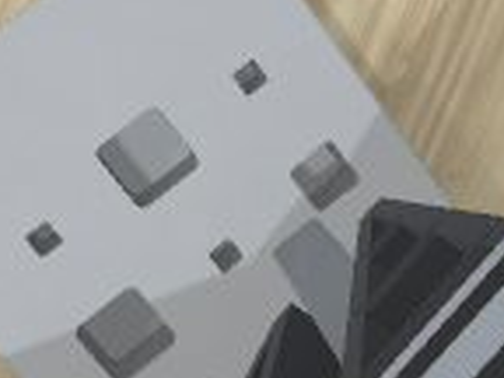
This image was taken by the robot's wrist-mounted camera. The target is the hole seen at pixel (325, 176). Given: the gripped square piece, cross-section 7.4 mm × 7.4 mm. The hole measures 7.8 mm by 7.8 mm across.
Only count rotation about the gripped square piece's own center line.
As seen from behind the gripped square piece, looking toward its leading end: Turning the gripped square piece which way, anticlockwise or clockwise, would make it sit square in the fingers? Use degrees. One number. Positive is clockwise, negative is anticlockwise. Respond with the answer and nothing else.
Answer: -14.4
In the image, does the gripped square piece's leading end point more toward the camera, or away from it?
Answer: away
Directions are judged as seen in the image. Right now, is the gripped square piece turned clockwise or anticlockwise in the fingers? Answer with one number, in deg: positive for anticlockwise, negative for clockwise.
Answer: -14.4
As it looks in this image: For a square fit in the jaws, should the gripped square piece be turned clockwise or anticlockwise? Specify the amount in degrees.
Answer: 14.4° anticlockwise
